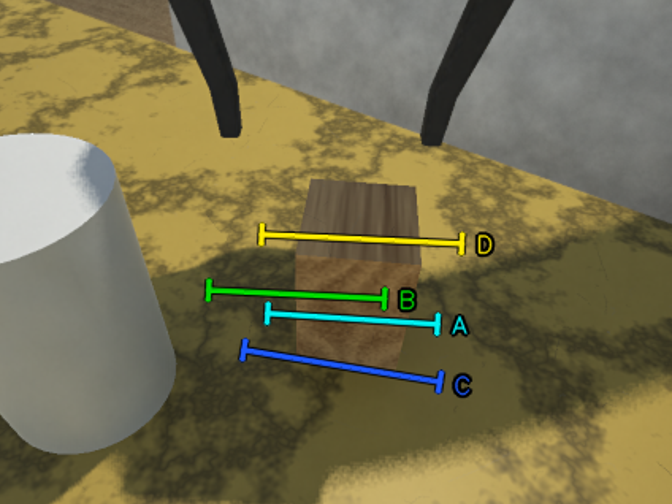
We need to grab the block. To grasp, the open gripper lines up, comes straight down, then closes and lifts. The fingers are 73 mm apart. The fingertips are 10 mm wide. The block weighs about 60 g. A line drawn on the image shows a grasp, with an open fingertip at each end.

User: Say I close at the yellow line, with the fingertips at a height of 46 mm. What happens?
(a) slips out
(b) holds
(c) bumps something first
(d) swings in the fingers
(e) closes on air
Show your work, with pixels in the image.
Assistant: Open fingertips: (261, 234) and (461, 243)
Way in: clear.
The fingers overlap it by 11 mm from their tips.
Width at the pads: 39 mm
Once gripped, the pads press on it head-on.
Weight: about 60 g
Center of mass: (354, 276), 1 mm horizontally from the middle of where it's gripped
The pads can hold that.
Answer: b
